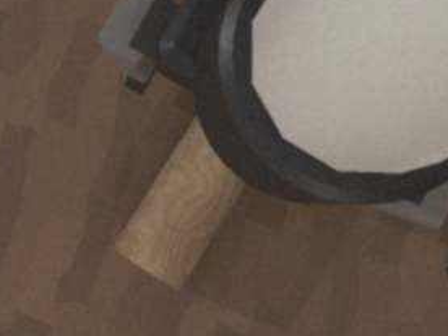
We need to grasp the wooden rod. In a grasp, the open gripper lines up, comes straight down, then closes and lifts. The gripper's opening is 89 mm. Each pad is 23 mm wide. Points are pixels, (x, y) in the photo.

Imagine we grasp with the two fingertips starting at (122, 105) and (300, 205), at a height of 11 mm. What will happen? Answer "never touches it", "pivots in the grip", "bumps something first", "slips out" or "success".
success
